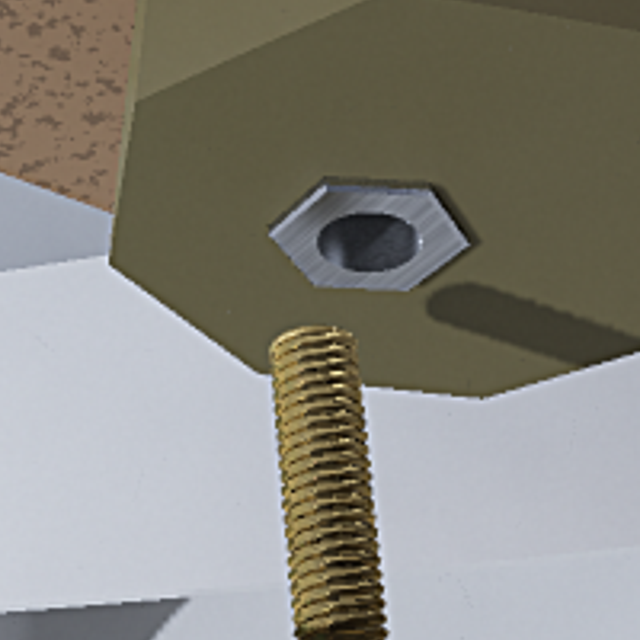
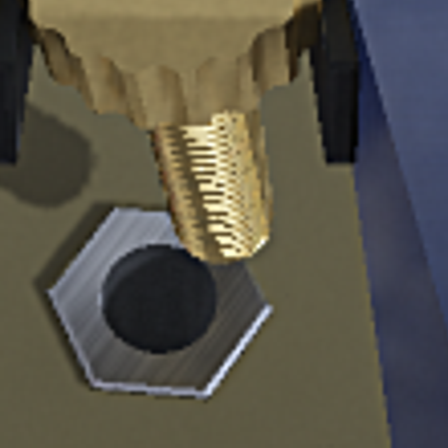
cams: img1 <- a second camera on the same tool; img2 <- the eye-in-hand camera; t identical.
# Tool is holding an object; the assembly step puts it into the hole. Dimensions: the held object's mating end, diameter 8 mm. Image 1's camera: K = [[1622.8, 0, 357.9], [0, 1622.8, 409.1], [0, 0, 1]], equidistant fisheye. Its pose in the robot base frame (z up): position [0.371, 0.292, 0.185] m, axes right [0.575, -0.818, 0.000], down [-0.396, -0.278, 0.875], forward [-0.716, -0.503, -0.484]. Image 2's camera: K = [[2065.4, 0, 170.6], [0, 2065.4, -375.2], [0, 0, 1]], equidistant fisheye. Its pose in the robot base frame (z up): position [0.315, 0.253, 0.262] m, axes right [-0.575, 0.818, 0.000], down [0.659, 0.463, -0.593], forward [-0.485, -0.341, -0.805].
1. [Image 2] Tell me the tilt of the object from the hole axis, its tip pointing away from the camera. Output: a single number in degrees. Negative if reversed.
-2.6

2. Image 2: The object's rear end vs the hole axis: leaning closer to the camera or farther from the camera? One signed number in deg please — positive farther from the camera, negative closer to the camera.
2.6

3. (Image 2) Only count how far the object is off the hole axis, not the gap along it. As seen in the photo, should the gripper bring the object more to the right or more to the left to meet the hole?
It should bring it more to the left.

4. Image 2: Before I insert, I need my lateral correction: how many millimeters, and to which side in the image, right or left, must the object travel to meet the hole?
5 mm, left

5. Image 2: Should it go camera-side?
Yes.

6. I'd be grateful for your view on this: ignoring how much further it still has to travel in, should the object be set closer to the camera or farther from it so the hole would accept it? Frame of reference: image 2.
closer

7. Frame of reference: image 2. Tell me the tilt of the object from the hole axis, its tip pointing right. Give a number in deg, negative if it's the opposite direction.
5.7

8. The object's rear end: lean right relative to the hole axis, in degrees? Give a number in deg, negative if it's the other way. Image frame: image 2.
-5.7
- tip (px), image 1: (312, 345)
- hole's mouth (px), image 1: (369, 243)
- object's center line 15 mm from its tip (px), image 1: (328, 500)
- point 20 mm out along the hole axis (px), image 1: (369, 441)
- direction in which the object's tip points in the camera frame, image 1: [-0.10, -0.89, 0.44]
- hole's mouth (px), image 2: (159, 298)
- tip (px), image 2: (223, 218)
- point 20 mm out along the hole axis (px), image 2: (157, 214)
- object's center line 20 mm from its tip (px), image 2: (201, 108)
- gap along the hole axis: 8 mm
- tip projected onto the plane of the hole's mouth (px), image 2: (221, 253)
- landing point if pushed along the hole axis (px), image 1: (314, 267)

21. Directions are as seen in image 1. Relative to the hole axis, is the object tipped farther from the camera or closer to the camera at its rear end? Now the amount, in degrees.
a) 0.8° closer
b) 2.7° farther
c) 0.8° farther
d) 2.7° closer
b

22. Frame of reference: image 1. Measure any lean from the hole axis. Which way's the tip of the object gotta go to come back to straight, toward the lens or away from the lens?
Away
